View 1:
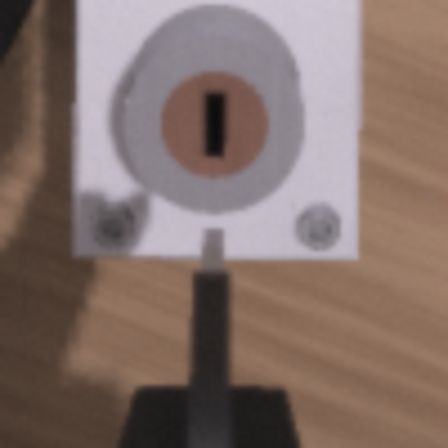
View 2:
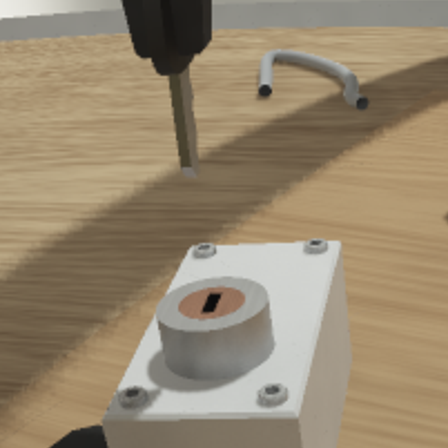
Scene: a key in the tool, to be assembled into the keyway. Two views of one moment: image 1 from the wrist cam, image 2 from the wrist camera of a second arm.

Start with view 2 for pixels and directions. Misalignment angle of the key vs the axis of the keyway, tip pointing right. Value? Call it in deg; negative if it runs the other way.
0
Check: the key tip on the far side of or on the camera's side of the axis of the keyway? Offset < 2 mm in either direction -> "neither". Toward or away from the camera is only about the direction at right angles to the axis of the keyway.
neither
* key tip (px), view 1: (213, 240)
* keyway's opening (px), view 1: (214, 124)
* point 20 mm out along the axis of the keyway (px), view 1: (213, 202)
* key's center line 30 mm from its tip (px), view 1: (210, 432)
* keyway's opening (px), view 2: (211, 302)
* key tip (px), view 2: (192, 174)
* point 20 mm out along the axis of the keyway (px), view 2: (197, 212)
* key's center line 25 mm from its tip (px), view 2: (176, 48)
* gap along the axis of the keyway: 27.8 mm
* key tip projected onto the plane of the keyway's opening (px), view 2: (211, 302)
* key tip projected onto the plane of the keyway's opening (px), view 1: (214, 125)
